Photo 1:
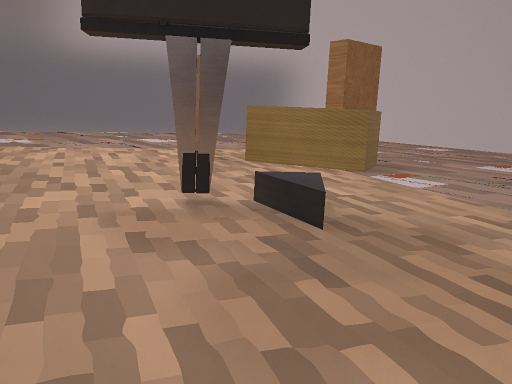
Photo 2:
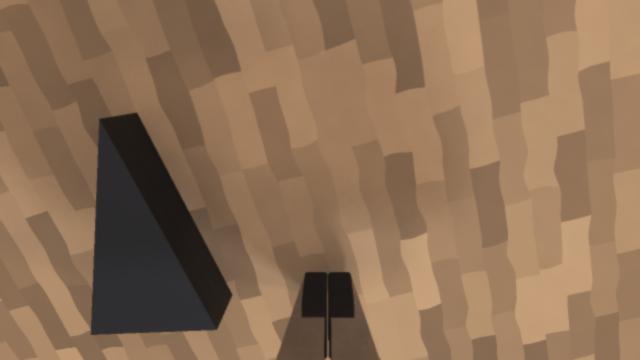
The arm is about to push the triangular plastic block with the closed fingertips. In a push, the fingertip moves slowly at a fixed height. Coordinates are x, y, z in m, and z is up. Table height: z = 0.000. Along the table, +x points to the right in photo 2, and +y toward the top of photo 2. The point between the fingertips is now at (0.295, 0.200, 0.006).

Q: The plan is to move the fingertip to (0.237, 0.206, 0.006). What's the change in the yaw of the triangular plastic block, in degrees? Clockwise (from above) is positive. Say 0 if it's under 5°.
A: 45
